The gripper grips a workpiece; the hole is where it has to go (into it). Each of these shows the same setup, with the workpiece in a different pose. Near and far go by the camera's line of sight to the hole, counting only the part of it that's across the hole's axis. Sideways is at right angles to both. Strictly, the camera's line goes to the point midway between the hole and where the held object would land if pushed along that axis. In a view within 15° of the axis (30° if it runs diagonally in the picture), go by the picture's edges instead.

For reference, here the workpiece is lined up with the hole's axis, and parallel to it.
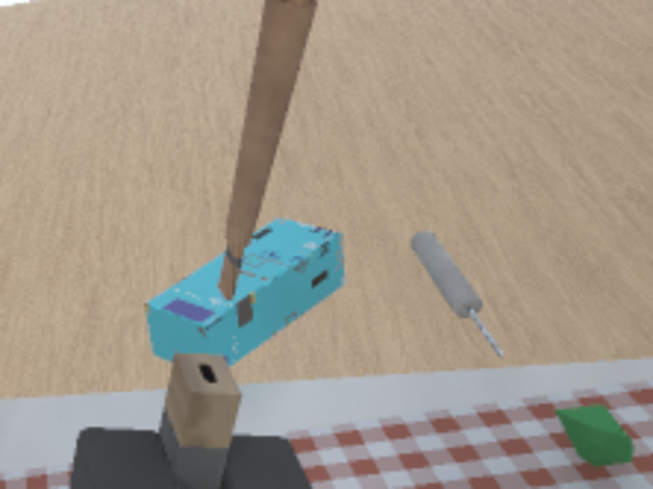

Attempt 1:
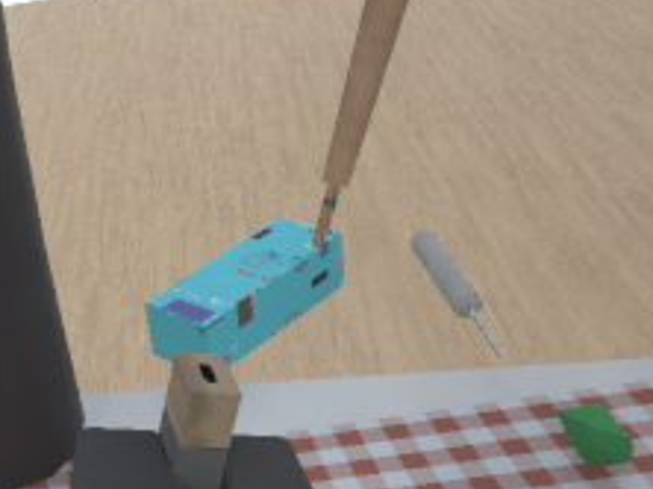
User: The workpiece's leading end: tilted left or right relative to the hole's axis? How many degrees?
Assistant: Left, 1°

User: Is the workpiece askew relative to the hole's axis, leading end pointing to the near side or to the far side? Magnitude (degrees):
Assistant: Near side, 13°
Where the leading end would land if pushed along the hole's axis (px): [275, 404]

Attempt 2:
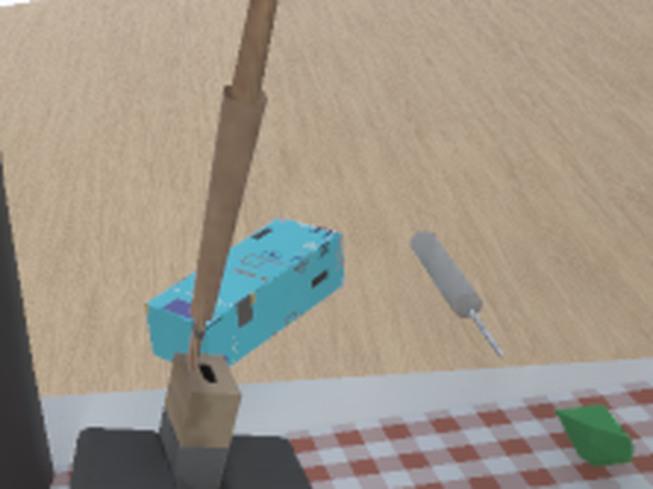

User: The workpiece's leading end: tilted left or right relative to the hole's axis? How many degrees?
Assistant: Right, 1°

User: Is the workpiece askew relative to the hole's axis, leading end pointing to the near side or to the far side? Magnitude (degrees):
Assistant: Far side, 1°
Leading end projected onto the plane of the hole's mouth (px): [191, 365]

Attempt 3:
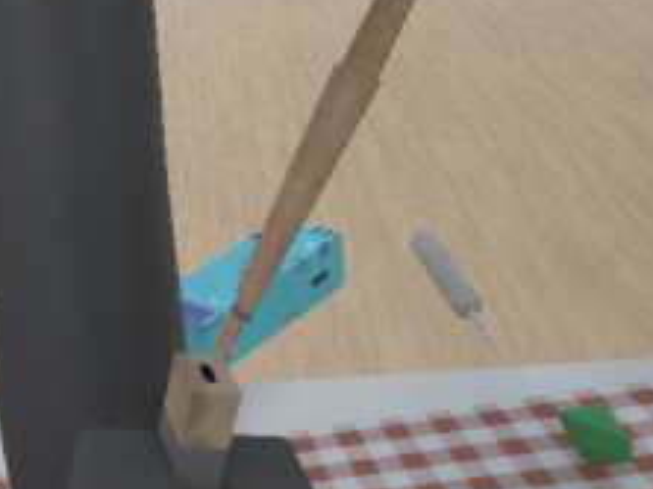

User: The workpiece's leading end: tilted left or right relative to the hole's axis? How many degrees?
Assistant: Left, 12°

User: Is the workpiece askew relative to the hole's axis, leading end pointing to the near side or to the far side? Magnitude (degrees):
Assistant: Near side, 17°
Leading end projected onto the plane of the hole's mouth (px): [213, 384]

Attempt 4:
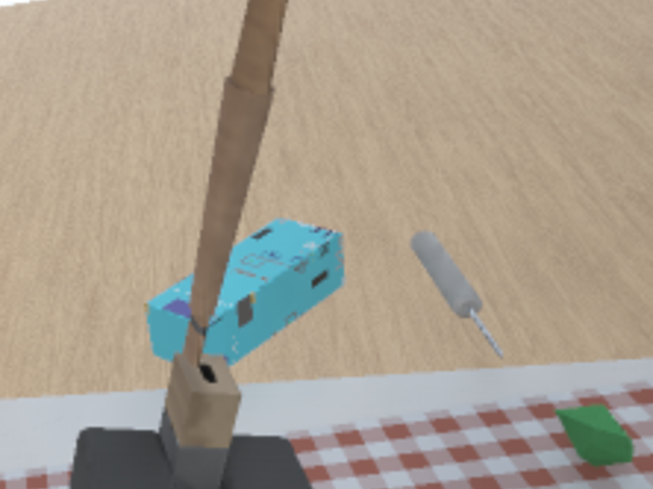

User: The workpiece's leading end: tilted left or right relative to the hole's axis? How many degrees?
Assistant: 0°

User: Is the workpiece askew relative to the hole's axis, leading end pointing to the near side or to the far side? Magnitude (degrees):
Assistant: 0°
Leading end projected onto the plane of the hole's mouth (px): [188, 371]

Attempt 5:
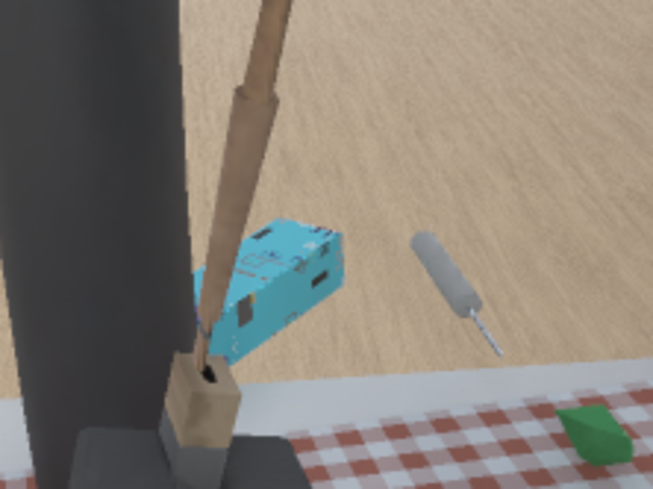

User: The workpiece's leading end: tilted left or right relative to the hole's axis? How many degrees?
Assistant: 0°

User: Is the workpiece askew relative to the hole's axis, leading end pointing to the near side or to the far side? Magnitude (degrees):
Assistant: 0°
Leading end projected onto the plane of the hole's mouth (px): [197, 363]

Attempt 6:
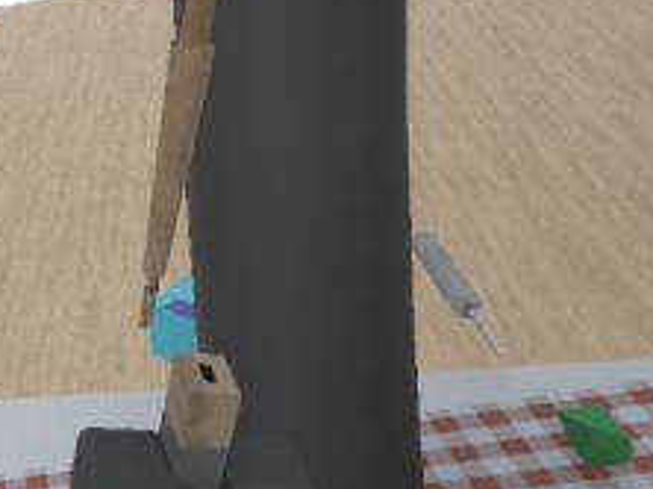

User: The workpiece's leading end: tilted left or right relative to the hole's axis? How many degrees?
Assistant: Right, 1°

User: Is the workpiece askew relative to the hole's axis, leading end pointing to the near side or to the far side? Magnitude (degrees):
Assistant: Near side, 6°
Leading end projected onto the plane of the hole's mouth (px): [140, 350]

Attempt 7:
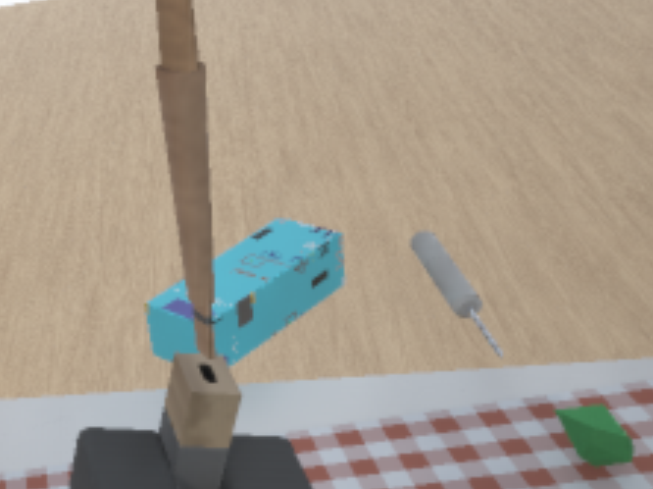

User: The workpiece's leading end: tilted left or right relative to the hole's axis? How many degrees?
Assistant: Right, 15°

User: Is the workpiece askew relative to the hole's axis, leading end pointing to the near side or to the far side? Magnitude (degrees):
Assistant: Near side, 1°
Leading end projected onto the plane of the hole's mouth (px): [200, 381]
